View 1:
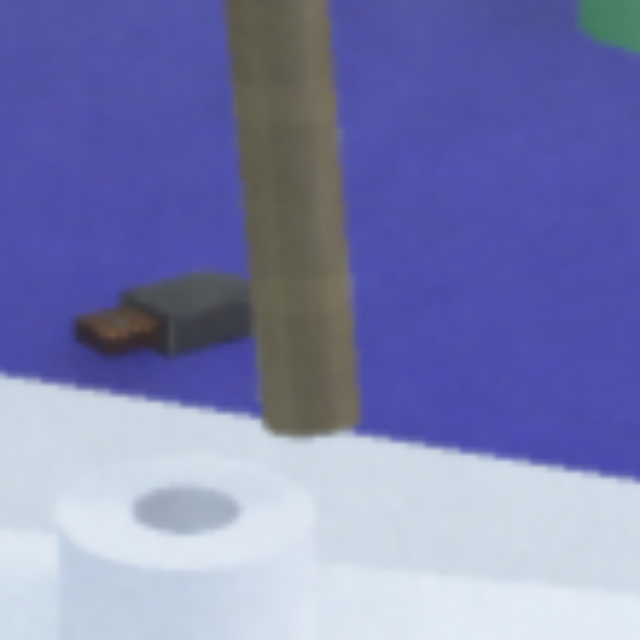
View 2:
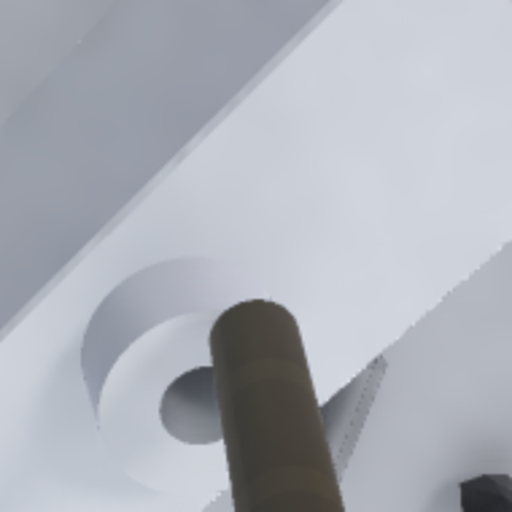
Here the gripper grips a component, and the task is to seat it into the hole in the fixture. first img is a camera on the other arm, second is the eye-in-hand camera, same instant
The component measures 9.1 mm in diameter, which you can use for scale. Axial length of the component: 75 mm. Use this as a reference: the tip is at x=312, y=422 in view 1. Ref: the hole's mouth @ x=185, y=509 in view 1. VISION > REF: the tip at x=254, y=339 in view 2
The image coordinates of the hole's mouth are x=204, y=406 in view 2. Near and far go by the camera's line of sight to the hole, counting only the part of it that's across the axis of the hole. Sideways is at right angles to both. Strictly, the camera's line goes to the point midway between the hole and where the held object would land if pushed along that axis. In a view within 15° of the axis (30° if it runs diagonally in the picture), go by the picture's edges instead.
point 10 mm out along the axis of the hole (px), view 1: x=186, y=409
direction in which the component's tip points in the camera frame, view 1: [0.09, 0.96, 0.28]
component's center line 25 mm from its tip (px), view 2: x=283, y=485
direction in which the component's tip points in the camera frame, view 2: [0.03, -0.59, 0.81]
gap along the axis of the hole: 7 mm
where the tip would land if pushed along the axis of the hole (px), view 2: x=237, y=307
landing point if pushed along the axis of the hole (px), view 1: x=310, y=492
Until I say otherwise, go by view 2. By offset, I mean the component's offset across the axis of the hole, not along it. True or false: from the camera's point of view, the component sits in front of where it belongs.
True
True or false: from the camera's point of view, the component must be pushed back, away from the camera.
True
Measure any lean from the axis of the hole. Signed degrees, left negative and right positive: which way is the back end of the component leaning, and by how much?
-8°
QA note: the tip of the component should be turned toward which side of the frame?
Left
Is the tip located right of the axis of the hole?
yes
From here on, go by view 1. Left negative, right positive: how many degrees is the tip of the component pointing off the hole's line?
6°
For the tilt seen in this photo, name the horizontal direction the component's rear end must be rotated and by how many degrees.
Right, 6°
